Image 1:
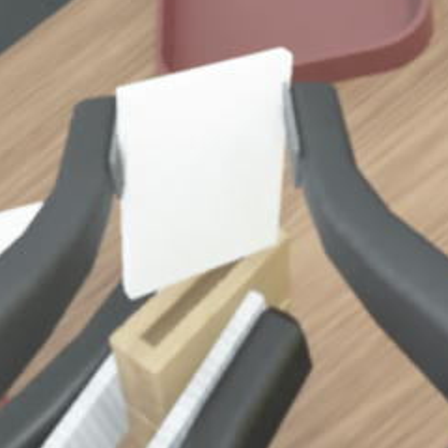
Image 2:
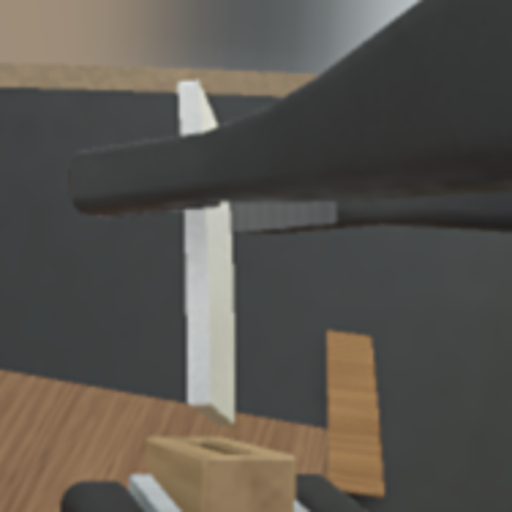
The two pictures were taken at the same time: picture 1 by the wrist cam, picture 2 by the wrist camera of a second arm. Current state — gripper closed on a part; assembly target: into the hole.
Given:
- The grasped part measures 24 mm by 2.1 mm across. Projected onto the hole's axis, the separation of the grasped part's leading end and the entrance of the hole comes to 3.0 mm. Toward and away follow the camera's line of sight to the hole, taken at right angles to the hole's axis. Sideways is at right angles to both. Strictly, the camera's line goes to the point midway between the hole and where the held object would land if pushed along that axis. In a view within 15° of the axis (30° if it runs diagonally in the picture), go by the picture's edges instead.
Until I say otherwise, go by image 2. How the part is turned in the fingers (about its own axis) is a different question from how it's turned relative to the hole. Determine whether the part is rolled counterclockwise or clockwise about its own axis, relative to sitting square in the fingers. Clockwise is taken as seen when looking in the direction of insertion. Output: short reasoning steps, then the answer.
Across its leading end, its midline runs from (203, 416) to (223, 416)
Square in the fingers, that would run from (205, 417) to (221, 415)
So it's rolled about 30° counterclockwise
Answer: counterclockwise

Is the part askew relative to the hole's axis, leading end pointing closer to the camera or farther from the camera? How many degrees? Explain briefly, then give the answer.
If it were straight, the part would be seen about 88° from end-on
It's seen about 95° from end-on
Its tail end leans 95 - 88 = 7° farther from the camera, so its leading end points closer to the camera
Answer: closer, 7°

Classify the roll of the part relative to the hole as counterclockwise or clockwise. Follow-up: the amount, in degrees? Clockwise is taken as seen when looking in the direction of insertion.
clockwise, 20°
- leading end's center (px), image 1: (203, 266)
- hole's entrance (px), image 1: (204, 281)
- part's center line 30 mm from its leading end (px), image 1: (208, 84)
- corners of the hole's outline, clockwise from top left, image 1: (138, 333), (247, 227), (262, 235), (154, 344)
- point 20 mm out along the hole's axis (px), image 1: (192, 178)
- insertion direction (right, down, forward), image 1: [0.09, 0.84, 0.53]
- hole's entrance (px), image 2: (213, 445)
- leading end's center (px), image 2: (213, 416)
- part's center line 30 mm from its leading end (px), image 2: (205, 135)
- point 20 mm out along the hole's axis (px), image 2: (214, 250)
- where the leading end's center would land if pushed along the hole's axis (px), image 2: (212, 445)
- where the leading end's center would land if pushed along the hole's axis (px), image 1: (205, 280)

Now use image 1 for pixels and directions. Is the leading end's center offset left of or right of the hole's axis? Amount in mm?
right, 0.1 mm
